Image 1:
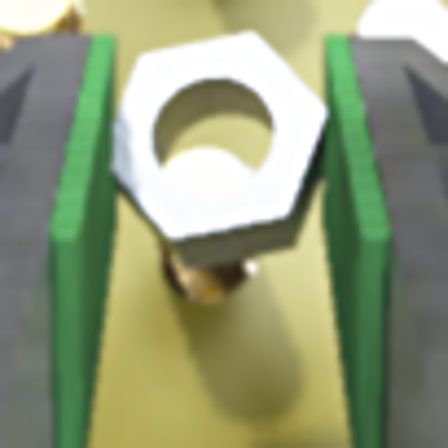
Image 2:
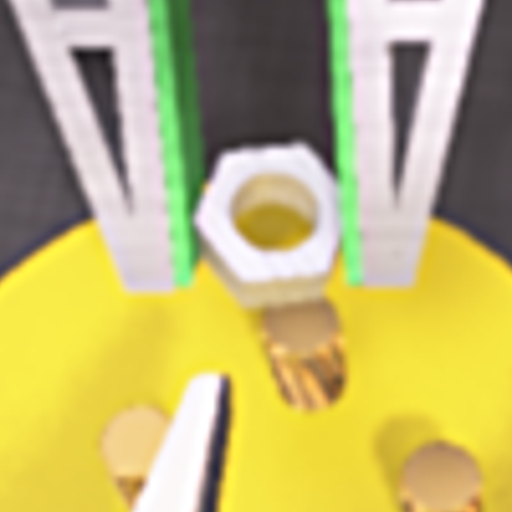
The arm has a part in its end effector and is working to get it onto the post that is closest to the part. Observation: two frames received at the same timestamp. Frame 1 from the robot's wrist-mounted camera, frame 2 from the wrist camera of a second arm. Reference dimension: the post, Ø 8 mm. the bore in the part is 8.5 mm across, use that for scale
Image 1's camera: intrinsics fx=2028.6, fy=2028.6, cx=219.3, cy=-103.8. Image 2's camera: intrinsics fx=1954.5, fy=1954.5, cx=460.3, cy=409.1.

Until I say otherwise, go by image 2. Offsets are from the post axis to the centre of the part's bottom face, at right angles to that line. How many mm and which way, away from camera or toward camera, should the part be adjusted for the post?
3 mm toward the camera.
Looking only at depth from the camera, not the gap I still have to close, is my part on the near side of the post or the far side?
It's on the far side.
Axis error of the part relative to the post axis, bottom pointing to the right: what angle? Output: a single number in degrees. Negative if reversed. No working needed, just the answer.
-7
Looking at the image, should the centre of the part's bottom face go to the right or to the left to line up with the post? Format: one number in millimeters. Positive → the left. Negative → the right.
-1
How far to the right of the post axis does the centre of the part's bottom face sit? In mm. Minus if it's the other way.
-1
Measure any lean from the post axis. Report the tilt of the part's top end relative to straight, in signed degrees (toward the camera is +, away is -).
+5°
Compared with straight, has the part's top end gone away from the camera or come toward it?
Toward
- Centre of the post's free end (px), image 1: x=204, y=197
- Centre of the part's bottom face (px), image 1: x=226, y=173
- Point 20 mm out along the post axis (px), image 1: x=202, y=98
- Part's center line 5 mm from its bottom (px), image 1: x=216, y=144
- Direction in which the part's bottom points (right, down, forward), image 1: [0.13, 0.50, 0.86]
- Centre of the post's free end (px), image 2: x=299, y=320
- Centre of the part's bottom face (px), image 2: x=272, y=242
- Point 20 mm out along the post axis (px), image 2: x=280, y=226
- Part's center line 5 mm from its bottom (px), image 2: x=274, y=220
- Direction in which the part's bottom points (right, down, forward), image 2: [-0.12, 0.33, 0.93]
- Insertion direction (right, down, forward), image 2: [0.01, 0.39, 0.92]
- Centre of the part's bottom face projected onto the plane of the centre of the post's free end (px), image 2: x=284, y=299
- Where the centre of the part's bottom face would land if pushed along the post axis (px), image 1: x=225, y=229
